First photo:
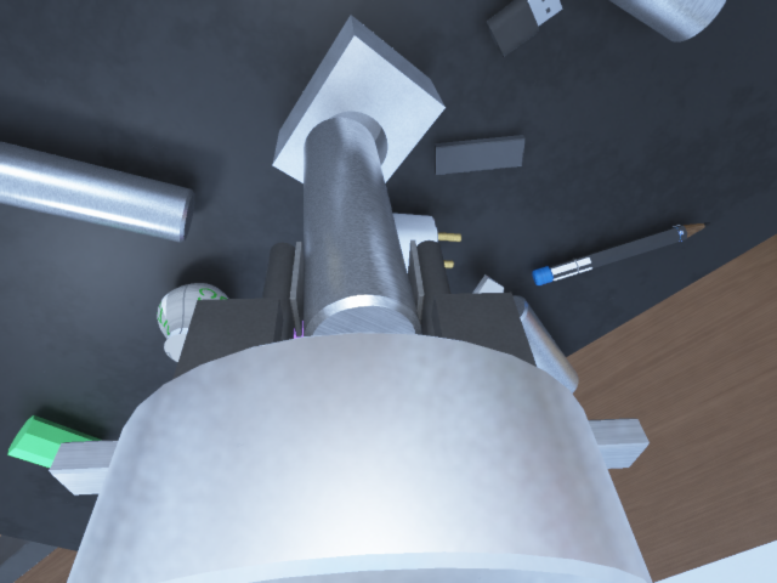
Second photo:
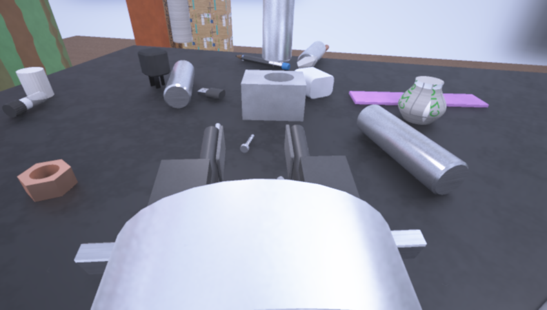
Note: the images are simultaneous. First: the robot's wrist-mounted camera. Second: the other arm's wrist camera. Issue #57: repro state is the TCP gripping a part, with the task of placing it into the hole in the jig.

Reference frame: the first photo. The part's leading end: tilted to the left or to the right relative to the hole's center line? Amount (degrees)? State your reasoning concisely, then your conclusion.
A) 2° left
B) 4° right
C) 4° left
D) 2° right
Leading end at (339,151)
50 mm back along its center line: (349,224)
If it were straight, that would be at (343,220)
The difference has a component of 5.6 px to the right
At about 3.25 px/mm, that's 5.6 / 3.25 = 1.7 mm
Its tail end leans asin(1.7 / 50) = 2° that way, so its leading end points to the left
Answer: A
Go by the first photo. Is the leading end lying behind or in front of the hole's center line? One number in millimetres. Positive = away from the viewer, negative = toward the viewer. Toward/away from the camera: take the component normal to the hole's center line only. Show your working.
The first photo: leading end at (339,151), hole at (351,147)
The second photo: leading end at (276,59), hole at (279,76)
Let g be the gap along the axis, d the offset away from the first photo's camera, and s the offset to the right in the first photo
s ≈ -4.9 mm
In the first photo it looks 1.0 mm out along the axis: 0.4 g + 0.92 d + 0.03 s = 1.0
In the second photo it looks 16.4 mm out along the axis: 0.95 g + 0.19 d + 0.23 s = 16.4
Solving: g = 19.9 mm, d = -7.4 mm
Answer: -7.4
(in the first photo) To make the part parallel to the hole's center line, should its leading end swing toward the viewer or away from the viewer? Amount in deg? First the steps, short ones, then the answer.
Leading end at (339,151)
50 mm back along its center line: (349,224)
If it were straight, that would be at (343,220)
The difference has a component of 5.4 px away from the viewer
At about 2.77 px/mm, that's 5.4 / 2.77 = 1.9 mm
Its tail end leans asin(1.9 / 50) = 2° that way, so its leading end points toward the viewer
Answer: 2° away
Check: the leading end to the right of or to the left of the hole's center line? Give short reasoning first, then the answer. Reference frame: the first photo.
Leading end at (339,151), hole at (351,147)
Gap along the axis ≈ 19.9 mm
Pushed straight in, it lands at (339,131)
Its miss has a component of 11.7 px to the left
Scale that way ≈ 2.36 px/mm
Offset = 11.7 / 2.36 = 5.0 mm
Answer: left
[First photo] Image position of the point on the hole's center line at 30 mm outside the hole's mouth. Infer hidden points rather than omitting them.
(354,180)
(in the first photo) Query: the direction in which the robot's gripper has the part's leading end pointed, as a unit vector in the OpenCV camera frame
[-0.13, -0.67, 0.73]
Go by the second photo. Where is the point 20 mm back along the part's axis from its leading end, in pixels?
(277,36)
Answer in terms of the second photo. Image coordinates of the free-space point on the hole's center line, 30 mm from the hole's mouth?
(280,46)
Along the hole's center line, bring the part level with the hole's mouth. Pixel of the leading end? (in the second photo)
(276,79)
